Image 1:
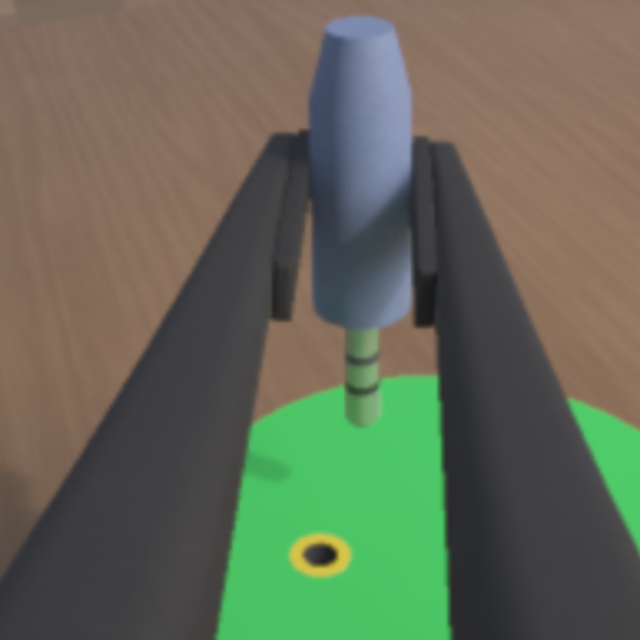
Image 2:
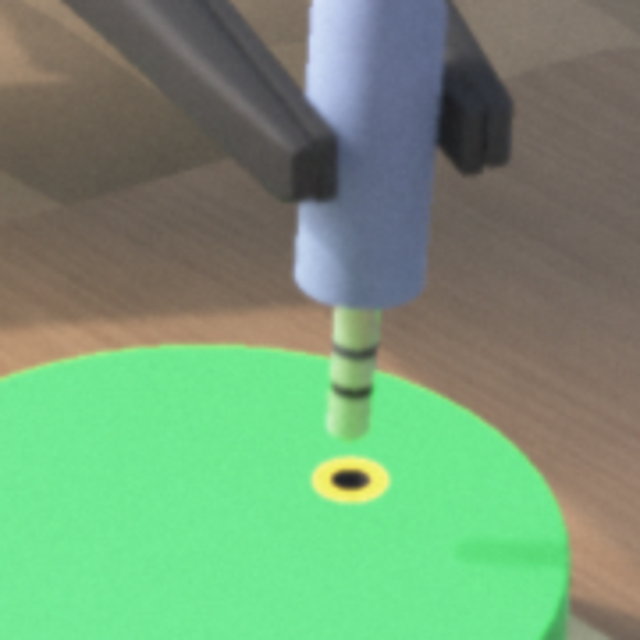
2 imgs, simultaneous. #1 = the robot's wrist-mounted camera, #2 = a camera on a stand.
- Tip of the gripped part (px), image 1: (362, 420)
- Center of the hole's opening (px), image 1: (320, 555)
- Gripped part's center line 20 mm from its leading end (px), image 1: (361, 250)
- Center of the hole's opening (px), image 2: (350, 480)
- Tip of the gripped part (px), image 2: (348, 434)
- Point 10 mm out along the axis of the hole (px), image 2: (352, 377)
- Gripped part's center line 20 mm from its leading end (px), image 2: (365, 209)
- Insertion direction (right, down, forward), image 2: [-0.03, 0.85, 0.53]
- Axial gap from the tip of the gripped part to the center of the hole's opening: 10.3 mm
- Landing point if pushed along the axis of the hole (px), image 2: (347, 541)
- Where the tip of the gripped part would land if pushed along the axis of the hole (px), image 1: (357, 504)

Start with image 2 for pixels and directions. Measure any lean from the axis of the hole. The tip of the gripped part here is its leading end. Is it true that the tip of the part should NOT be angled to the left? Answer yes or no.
yes

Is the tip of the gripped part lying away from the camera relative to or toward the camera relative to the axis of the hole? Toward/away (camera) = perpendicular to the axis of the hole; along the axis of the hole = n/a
Toward

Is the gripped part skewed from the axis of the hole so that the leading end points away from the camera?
No

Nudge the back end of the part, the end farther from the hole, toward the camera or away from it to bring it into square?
Toward the camera

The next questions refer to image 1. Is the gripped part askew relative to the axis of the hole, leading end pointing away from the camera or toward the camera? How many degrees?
1 degree away
